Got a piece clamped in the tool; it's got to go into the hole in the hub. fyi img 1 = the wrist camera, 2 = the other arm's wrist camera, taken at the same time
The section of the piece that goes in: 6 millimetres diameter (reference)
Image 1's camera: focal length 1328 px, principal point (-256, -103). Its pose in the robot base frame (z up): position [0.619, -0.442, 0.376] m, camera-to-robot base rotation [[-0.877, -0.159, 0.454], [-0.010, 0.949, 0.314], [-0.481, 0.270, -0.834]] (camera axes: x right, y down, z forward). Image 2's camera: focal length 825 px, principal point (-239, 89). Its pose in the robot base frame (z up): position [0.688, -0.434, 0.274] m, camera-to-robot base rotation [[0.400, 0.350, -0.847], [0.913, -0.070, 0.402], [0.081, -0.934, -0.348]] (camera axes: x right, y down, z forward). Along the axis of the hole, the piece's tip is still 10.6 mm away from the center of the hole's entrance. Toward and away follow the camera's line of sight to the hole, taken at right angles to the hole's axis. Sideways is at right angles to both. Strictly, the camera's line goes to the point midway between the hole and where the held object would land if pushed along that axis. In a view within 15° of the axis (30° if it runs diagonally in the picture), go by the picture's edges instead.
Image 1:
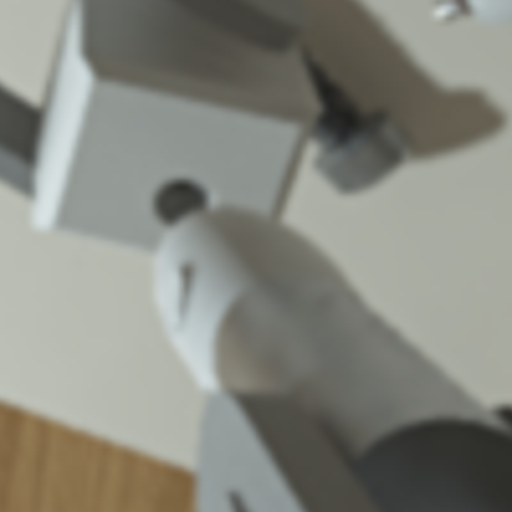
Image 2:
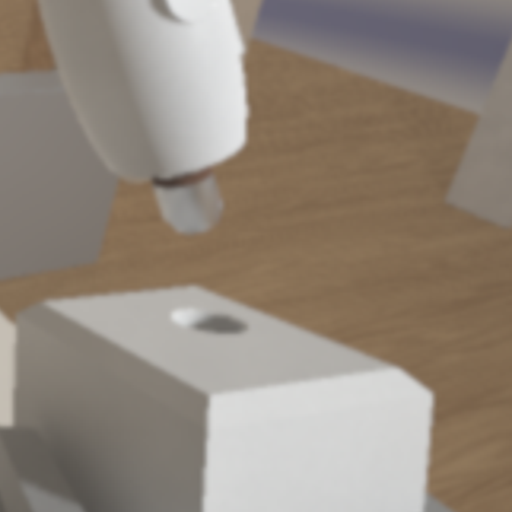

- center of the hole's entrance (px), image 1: (183, 204)
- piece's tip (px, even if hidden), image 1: (203, 247)
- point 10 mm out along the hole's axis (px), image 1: (190, 251)
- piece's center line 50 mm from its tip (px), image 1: (347, 413)
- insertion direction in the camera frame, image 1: [0.22, -0.34, 0.91]
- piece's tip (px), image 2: (196, 224)
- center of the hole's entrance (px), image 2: (209, 321)
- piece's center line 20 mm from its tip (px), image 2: (143, 53)
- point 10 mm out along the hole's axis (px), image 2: (214, 231)
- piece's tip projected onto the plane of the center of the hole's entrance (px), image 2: (191, 318)
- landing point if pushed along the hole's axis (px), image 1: (195, 197)
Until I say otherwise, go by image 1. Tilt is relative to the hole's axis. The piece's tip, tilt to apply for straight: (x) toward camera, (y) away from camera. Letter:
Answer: x
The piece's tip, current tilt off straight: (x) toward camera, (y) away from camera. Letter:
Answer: y
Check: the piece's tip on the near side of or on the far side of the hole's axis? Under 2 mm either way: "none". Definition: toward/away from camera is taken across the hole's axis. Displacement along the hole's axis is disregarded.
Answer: none
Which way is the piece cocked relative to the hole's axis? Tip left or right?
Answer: left
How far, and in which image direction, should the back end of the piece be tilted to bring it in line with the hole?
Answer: 10° to the left
